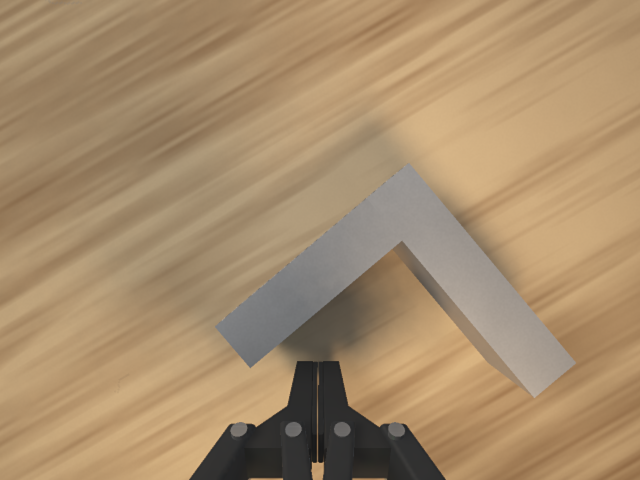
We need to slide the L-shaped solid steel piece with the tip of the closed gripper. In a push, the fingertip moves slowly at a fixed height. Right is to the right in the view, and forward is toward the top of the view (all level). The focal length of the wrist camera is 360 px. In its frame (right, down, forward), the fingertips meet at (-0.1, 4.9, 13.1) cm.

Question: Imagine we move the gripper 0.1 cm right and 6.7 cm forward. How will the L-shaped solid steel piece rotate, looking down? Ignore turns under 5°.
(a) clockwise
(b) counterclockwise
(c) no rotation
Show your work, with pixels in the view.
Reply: The push goes from (318, 374) to (320, 188).
In the view, it goes mostly up.
The center of mass is at (391, 276). Projected to the push's height, it's at (386, 273).
The push's line passes left of the center of mass.
Pushing up, left of the center of mass, turns it clockwise.
Answer: a

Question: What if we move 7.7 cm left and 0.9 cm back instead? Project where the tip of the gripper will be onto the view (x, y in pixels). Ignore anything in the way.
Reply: (106, 401)

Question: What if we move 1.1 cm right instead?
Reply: (347, 374)
